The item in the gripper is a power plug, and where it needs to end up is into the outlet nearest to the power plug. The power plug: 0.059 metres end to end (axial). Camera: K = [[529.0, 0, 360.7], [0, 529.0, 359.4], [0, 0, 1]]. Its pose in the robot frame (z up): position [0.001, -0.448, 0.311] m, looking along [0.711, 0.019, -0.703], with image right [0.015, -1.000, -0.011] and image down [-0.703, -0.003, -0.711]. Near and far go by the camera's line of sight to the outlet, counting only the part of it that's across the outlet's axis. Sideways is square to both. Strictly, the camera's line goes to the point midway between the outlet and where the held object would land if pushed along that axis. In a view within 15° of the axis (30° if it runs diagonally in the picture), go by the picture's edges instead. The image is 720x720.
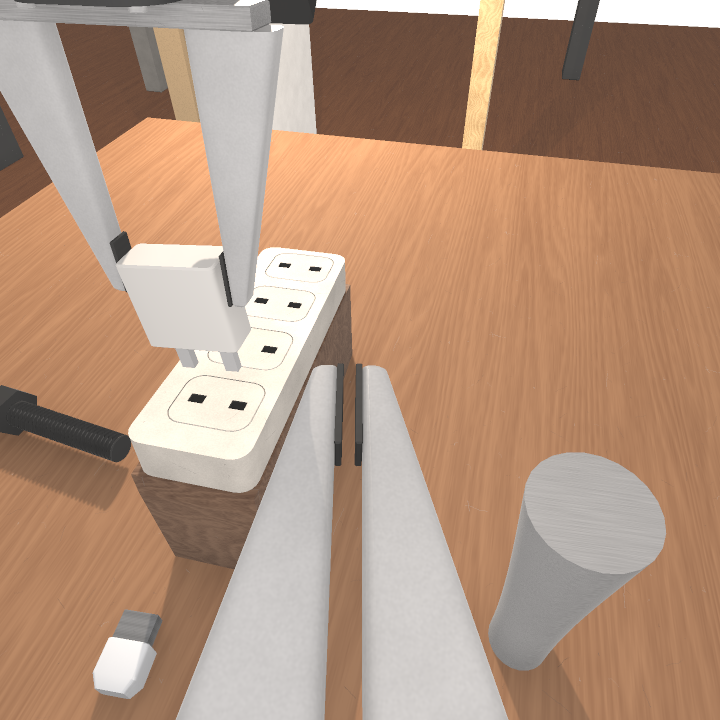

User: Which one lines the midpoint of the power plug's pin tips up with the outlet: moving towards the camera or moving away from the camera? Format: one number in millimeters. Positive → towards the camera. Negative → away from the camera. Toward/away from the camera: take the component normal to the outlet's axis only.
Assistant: -4.3
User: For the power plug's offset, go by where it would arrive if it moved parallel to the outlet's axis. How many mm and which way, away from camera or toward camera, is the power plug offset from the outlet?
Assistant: 4.3 mm toward the camera.
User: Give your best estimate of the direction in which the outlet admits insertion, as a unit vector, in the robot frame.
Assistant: [-0.08, 0.02, -1.00]
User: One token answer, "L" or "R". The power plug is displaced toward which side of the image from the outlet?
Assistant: R
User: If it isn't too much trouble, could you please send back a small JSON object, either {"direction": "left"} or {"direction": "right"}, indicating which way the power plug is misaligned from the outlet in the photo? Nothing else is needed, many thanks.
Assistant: {"direction": "right"}
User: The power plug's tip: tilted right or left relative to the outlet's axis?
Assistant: right
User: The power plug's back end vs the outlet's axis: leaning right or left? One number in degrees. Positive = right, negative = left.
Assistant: -5
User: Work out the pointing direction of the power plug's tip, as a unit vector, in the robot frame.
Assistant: [-0.07, -0.08, -0.99]
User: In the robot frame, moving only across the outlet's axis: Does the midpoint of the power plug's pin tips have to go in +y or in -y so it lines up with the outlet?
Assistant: +y
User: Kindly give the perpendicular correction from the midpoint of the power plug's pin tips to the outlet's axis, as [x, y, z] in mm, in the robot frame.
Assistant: [3.5, 2.9, -0.2]
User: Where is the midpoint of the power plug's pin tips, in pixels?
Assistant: [212, 367]
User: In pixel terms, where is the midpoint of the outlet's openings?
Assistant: [217, 401]
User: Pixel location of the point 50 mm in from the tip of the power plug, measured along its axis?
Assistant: [178, 274]
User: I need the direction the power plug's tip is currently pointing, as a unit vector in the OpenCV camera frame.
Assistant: [0.09, 0.76, 0.65]
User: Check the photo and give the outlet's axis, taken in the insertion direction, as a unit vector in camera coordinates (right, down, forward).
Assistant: [-0.01, 0.76, 0.65]
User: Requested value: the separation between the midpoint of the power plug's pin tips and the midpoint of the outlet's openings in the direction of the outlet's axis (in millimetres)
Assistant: 26.2 mm
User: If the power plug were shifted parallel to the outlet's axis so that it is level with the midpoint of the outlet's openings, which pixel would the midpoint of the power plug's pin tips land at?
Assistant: [221, 406]
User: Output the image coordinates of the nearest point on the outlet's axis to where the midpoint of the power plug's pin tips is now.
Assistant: [208, 362]
